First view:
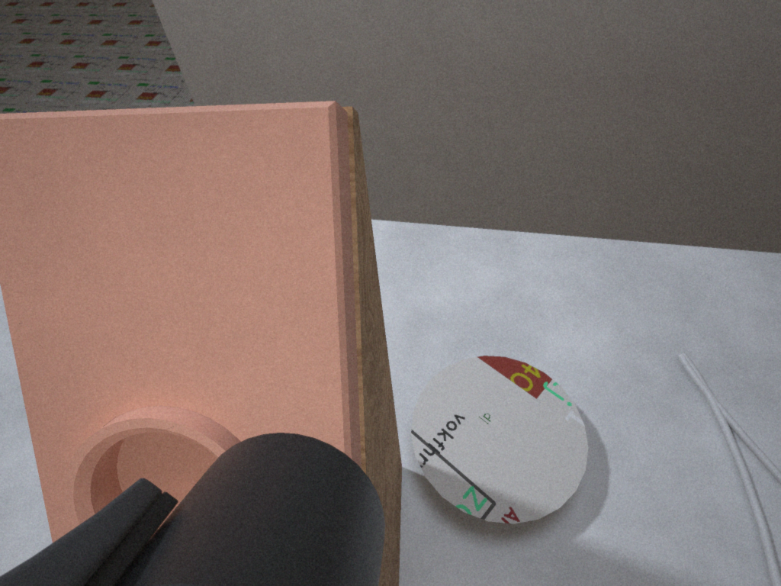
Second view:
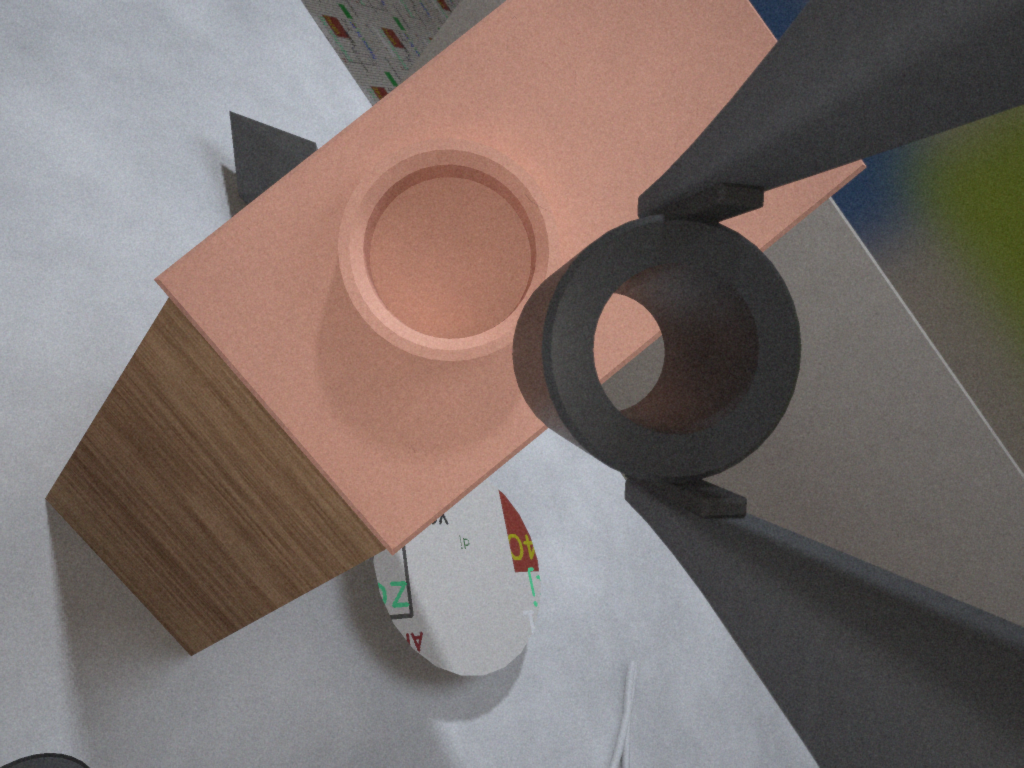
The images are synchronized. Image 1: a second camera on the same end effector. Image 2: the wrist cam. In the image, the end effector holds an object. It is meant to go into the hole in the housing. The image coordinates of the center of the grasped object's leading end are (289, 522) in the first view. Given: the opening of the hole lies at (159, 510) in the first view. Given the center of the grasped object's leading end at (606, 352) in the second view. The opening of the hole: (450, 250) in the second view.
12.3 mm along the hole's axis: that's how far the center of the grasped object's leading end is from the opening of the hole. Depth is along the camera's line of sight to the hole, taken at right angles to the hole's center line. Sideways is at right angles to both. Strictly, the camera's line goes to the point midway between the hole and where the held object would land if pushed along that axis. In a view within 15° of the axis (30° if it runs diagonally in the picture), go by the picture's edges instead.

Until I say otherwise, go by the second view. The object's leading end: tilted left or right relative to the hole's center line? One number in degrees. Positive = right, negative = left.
-1
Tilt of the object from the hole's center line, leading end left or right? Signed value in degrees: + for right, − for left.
-1
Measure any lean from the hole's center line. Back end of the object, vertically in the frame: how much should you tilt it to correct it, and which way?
2°, down
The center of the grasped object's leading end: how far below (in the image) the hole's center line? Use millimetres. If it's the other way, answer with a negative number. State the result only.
17.7
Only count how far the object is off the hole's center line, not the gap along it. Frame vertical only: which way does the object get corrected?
Toward the top
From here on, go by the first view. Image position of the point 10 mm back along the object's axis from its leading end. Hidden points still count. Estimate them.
(268, 570)
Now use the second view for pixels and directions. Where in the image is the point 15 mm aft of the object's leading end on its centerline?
(635, 351)
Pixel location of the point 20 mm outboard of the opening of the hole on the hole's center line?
(448, 229)
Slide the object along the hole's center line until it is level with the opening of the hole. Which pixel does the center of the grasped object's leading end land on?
(590, 351)
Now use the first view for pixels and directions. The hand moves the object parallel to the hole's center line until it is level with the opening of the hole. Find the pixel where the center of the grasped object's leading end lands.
(308, 475)
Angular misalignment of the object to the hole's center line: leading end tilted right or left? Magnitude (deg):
1° right
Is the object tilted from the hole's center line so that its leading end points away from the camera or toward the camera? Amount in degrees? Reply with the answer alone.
2° away
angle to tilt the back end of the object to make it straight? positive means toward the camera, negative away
-2°
